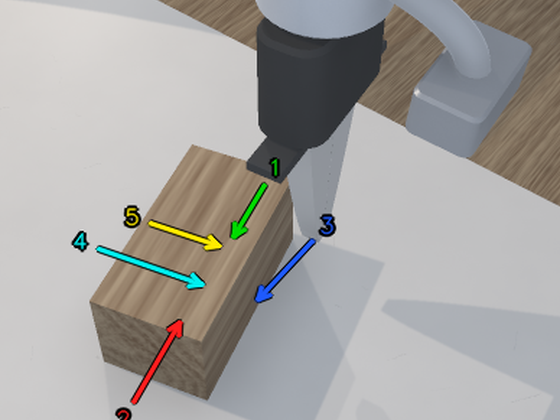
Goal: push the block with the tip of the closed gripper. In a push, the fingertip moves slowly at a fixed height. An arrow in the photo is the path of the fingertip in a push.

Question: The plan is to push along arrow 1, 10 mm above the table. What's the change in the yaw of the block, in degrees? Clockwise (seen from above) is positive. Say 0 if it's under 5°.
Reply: 0
